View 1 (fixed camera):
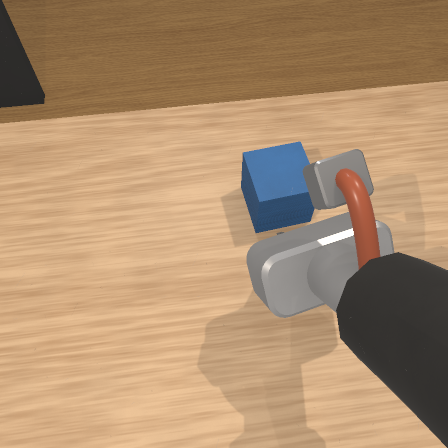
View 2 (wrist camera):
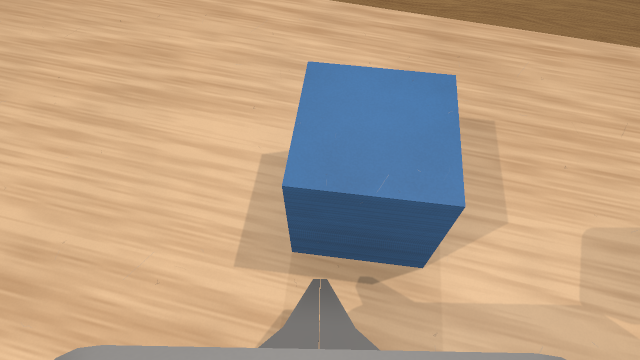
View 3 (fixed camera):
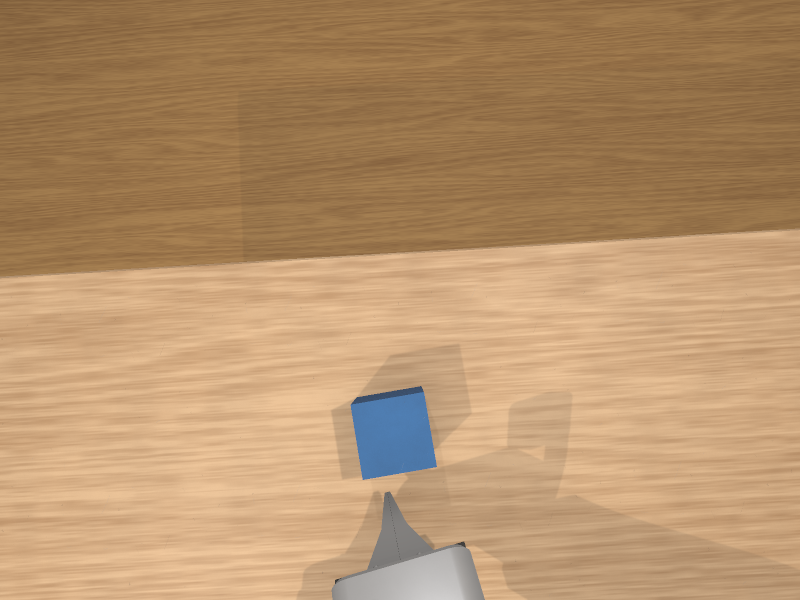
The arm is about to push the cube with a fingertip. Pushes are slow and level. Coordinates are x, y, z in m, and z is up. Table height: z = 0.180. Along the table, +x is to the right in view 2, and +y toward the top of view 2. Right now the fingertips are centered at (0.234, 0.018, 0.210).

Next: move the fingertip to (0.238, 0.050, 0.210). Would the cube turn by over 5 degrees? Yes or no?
Yes
